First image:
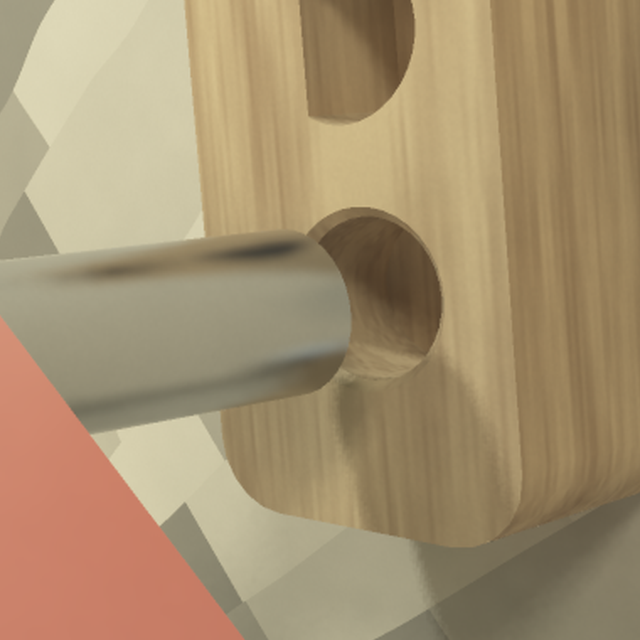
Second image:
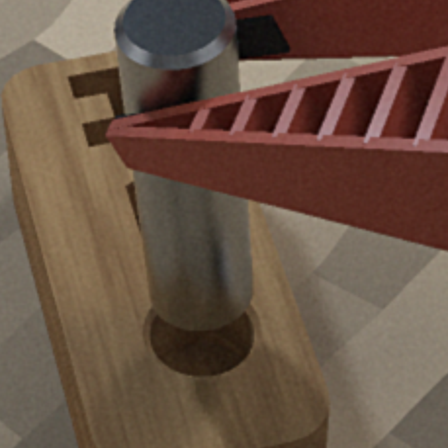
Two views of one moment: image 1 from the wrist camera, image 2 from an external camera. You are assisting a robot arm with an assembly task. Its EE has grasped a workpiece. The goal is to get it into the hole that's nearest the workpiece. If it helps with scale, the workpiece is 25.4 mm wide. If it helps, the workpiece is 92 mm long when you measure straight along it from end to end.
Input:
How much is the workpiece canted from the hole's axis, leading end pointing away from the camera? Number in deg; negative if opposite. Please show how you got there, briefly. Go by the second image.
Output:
If it were straight, the workpiece would be seen about 39° from end-on
It's seen about 39° from end-on
Its rear end leans 39 - 39 = 0°
Answer: 0

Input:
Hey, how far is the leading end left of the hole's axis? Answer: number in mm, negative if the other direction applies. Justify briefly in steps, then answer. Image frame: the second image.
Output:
Leading end at (201, 294), hole at (202, 330)
Gap along the axis ≈ 14.3 mm
Pushed straight in, it lands at (202, 330)
Its miss has a component of 0.0 px left
Scale that way ≈ 4.04 px/mm
Offset = 0.0 / 4.04 = 0.0 mm
Answer: 0.0

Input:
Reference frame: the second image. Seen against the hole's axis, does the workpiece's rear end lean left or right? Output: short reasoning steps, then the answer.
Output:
Leading end at (201, 294)
50 mm back along its center line: (187, 154)
If it were straight, that would be at (200, 153)
The difference has a component of 12.6 px left
At about 4.49 px/mm, that's 12.6 / 4.49 = 2.8 mm
Its rear end leans asin(2.8 / 50) = 3° that way, so its leading end points right
Answer: Left
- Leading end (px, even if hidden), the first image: (295, 311)
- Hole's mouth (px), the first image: (361, 300)
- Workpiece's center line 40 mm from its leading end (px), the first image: (75, 344)
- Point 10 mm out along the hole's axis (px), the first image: (315, 307)
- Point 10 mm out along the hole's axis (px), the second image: (201, 305)
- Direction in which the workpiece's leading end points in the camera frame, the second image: [0.06, 0.63, 0.78]
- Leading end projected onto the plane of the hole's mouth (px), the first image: (361, 300)
